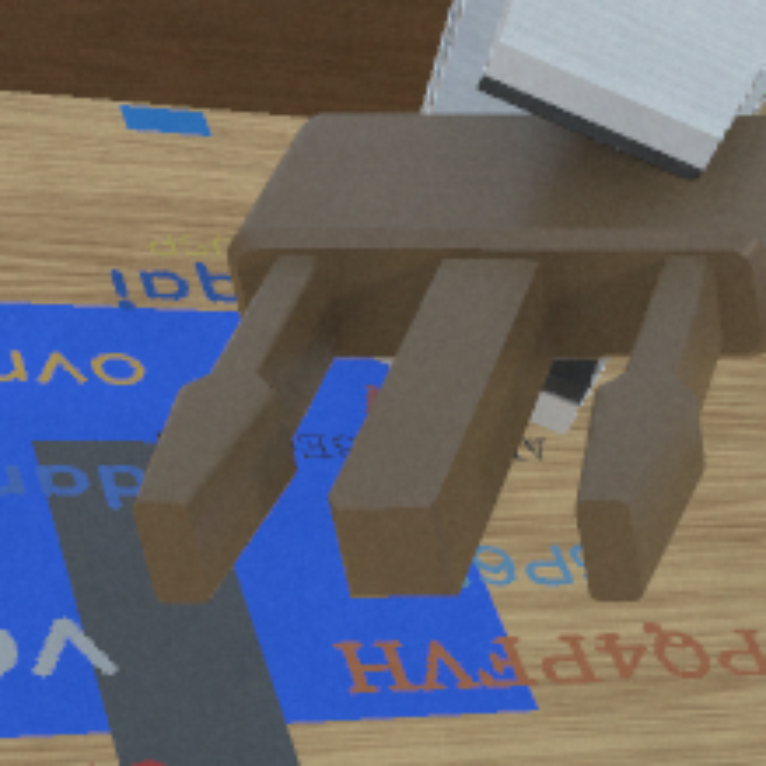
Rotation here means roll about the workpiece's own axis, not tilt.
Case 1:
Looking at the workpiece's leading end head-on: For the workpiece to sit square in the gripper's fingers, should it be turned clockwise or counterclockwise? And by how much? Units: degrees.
29 degrees clockwise
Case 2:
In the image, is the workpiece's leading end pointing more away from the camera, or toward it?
Toward
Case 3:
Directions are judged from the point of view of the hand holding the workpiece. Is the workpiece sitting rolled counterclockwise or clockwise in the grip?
Clockwise
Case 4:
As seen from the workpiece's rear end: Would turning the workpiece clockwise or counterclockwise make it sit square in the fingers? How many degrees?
29 degrees counterclockwise
